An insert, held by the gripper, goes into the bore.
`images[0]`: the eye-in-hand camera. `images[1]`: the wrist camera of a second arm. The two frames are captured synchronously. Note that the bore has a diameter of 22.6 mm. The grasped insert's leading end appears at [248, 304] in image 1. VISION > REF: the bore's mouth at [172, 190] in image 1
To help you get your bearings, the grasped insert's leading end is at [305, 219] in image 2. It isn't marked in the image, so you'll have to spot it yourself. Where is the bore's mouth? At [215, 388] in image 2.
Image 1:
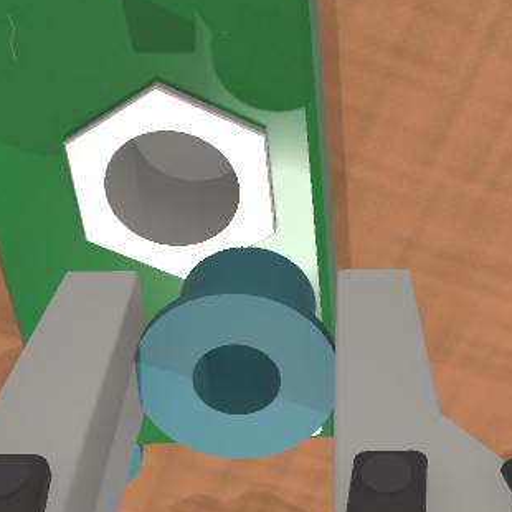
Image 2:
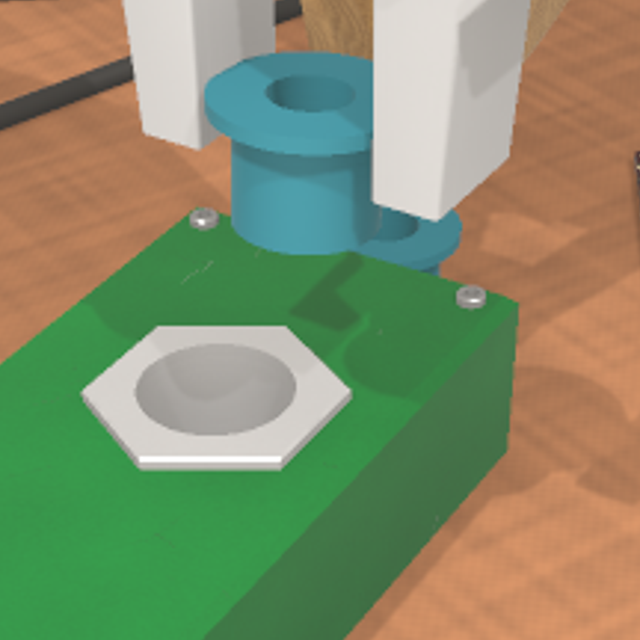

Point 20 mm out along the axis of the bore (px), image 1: [150, 259]
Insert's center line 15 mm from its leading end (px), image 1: [237, 373]
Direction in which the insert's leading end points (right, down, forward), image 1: [-0.02, -0.45, 0.89]
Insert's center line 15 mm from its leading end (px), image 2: [310, 104]
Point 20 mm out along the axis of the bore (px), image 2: [209, 262]
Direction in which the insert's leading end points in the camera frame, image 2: [-0.01, 0.76, 0.65]
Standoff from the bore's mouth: 30.9 mm
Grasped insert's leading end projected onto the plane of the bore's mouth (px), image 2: [307, 423]
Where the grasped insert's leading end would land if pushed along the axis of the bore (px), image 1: [265, 190]
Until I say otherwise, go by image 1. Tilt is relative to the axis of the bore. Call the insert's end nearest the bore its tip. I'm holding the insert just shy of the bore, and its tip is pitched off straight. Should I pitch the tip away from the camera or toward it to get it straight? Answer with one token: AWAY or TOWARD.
TOWARD
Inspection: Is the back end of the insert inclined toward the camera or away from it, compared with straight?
The back end is inclined 4° toward the camera.
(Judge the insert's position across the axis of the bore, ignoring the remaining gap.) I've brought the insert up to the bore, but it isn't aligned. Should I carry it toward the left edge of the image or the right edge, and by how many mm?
The left edge, 14.9 mm
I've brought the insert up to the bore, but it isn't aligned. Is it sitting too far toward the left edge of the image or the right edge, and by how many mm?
The right edge, 14.9 mm
